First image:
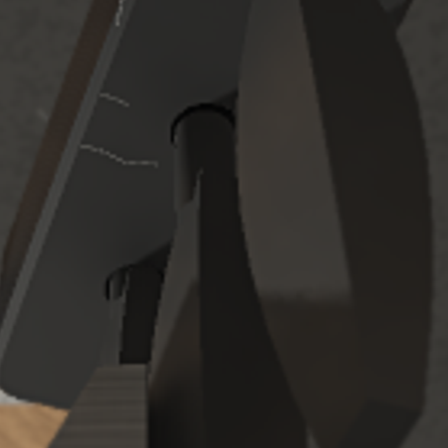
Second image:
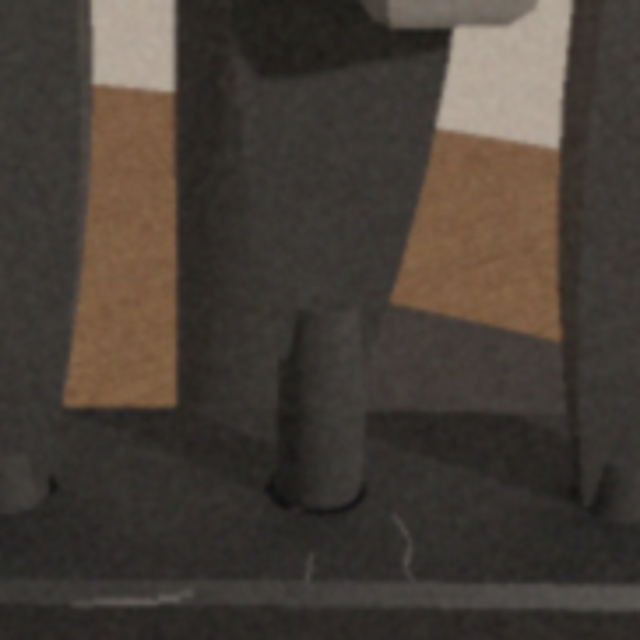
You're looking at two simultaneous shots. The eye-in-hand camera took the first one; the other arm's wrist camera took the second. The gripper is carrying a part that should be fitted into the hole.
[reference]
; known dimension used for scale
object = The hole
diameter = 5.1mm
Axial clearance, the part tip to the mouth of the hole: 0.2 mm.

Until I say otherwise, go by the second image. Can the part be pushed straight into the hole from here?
Yes. It's lined up and straight, so guide it straight in.
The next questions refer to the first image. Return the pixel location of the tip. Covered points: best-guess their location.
(204, 134)
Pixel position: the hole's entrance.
(206, 132)
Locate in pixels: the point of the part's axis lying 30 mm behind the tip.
(219, 417)
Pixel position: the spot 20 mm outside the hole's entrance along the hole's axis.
(215, 304)
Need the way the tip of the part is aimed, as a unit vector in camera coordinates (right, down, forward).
[-0.03, -0.76, 0.65]
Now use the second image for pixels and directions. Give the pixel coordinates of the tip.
(317, 487)
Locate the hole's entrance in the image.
(315, 489)
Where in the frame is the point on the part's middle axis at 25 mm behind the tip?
(339, 14)
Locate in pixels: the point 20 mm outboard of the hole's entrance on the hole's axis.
(333, 120)
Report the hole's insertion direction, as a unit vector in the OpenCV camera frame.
[-0.03, 0.79, 0.61]
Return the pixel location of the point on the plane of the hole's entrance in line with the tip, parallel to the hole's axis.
(317, 490)
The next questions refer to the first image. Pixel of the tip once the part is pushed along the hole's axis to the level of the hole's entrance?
(204, 133)
